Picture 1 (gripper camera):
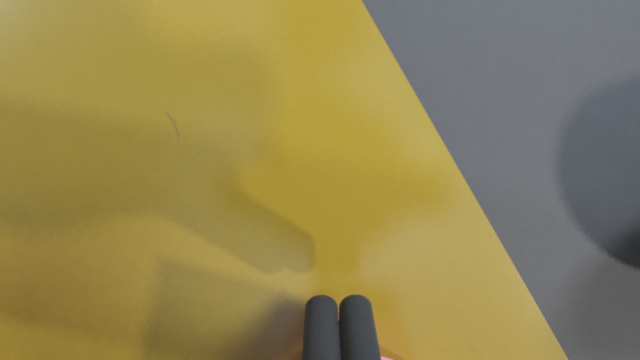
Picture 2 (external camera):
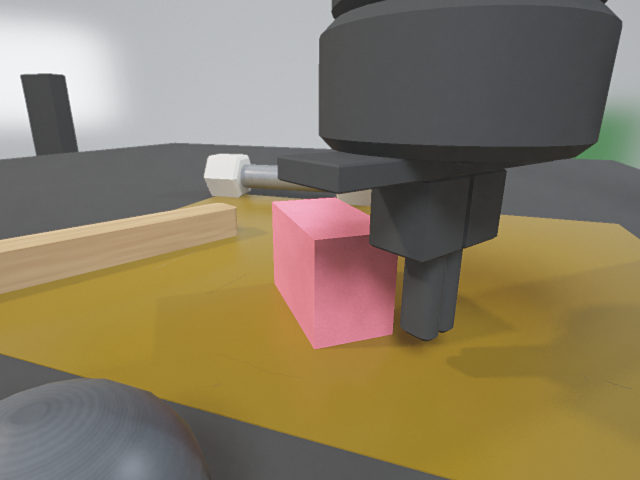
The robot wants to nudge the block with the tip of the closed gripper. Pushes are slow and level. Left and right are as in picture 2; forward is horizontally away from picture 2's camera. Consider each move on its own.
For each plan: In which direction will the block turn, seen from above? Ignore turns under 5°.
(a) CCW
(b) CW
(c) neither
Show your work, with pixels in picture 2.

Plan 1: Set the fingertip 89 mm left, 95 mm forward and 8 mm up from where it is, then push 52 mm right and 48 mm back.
Center of mass: (326, 261)
Path: (226, 228) to (319, 259)
The line of the push goes through the center of mass.
That leaves almost no lever to turn it.
Answer: c

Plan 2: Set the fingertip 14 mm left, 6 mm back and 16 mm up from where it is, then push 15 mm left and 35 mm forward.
Center of mass: (326, 261)
Path: (391, 294) to (339, 256)
Looking along the push, its line passes 1 mm left of the center of mass.
That leaves almost no lever to turn it.
Answer: c
